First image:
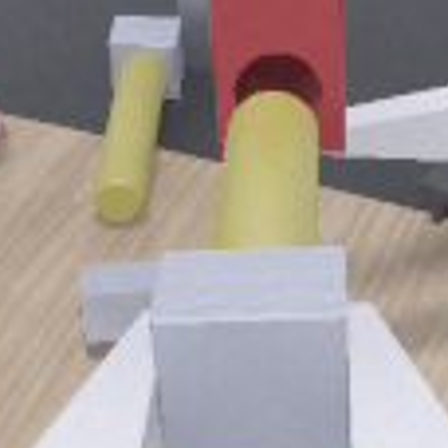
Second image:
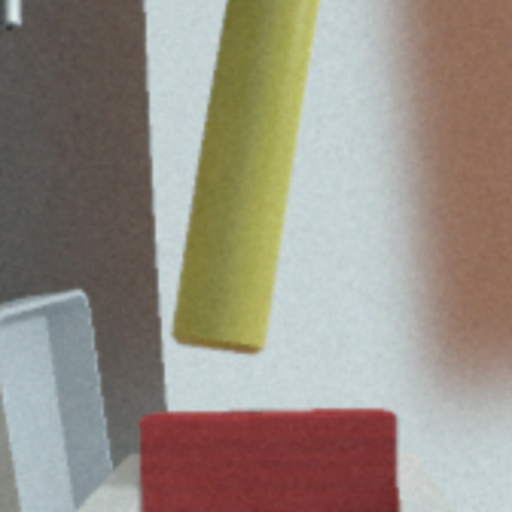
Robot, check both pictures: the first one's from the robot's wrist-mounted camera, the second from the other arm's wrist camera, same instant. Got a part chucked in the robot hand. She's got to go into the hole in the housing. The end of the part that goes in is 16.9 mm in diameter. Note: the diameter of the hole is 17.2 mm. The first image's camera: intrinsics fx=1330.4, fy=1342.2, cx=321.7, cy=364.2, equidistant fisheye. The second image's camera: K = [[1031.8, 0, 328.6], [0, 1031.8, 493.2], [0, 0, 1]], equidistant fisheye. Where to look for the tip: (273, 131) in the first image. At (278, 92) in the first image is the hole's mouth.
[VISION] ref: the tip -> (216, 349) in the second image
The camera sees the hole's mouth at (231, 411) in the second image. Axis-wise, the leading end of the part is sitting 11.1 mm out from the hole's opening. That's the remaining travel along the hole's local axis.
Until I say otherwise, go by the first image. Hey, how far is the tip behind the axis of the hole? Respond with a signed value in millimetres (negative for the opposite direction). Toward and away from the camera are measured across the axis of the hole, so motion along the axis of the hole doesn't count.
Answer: 2

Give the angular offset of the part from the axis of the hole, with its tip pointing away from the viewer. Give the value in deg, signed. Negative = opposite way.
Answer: 9

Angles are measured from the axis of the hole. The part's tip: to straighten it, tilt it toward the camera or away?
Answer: Toward, by 9°.
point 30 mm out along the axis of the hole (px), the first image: (275, 171)
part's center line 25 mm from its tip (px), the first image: (269, 181)
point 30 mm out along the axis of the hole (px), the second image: (229, 243)
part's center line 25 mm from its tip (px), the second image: (238, 211)
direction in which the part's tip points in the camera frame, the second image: [-0.15, 0.98, 0.10]
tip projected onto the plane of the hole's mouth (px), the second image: (218, 412)
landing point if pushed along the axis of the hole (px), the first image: (274, 103)

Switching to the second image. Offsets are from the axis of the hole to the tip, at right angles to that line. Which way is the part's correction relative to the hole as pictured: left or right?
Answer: Right

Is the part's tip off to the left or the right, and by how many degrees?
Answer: The left, 9°
